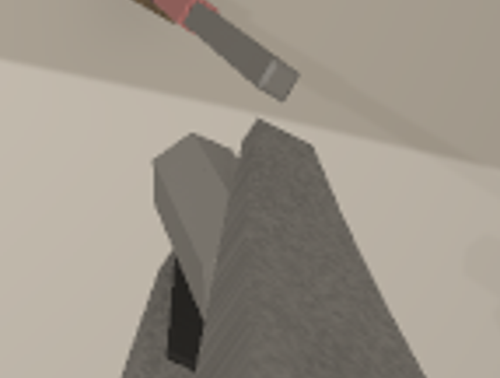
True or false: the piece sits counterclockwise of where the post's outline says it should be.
True.

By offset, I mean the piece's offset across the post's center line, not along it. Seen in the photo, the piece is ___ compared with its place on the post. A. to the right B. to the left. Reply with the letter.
B

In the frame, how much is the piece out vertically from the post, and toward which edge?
11.8 mm, toward the bottom edge
